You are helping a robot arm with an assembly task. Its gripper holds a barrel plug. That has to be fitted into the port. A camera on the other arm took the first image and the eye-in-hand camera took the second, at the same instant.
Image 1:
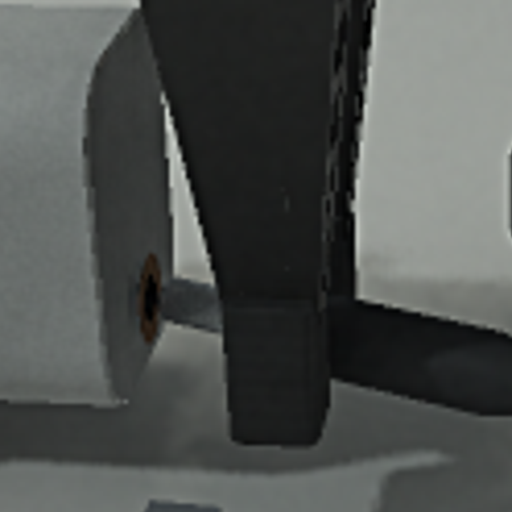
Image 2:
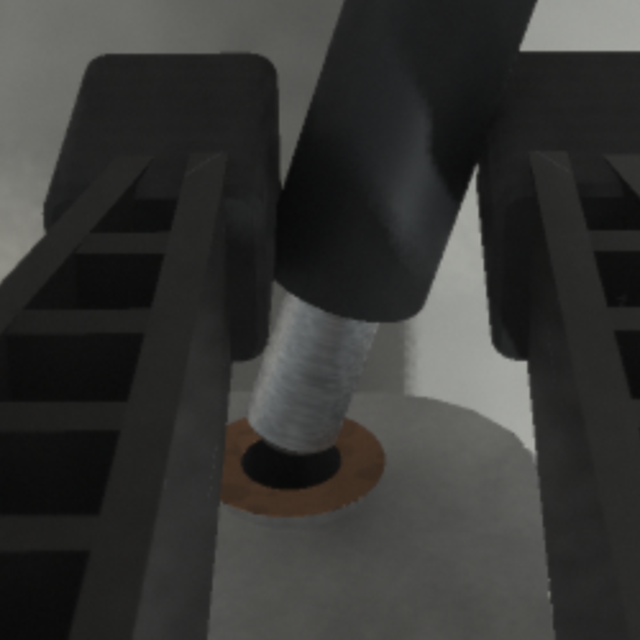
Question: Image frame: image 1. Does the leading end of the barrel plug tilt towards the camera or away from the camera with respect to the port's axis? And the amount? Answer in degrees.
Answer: 15.1° away

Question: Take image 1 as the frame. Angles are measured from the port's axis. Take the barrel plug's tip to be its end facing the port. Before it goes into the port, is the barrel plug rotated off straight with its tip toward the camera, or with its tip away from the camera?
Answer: It's rotated with its tip away from the camera.

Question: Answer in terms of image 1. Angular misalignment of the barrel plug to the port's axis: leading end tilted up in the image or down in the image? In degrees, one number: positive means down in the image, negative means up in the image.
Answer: -9.5

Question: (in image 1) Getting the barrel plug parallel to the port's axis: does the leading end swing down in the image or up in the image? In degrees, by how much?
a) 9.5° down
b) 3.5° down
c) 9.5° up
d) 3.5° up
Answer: a
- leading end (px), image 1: [165, 297]
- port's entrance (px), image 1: [150, 298]
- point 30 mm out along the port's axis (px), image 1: [399, 308]
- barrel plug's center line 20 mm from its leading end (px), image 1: [315, 332]
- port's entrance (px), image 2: [291, 461]
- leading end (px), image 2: [288, 435]
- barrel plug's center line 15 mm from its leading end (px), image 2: [365, 213]
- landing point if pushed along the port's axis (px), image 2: [288, 461]
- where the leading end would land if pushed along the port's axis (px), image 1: [150, 297]
